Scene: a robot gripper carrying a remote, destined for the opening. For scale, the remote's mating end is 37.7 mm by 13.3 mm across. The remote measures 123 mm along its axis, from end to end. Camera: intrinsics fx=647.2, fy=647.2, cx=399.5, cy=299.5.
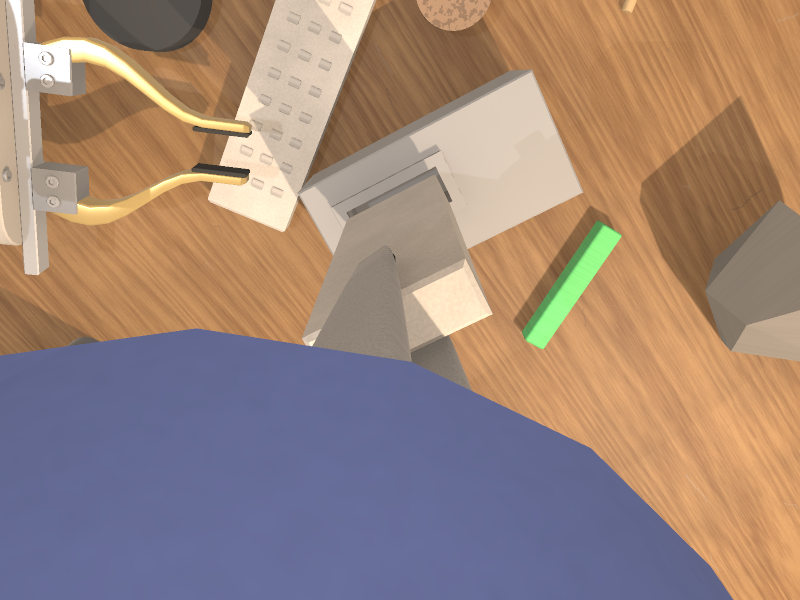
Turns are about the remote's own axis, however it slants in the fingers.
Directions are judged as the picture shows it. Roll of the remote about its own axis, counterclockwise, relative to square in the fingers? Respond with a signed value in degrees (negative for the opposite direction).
-8
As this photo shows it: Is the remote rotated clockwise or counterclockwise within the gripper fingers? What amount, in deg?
Clockwise, 8°
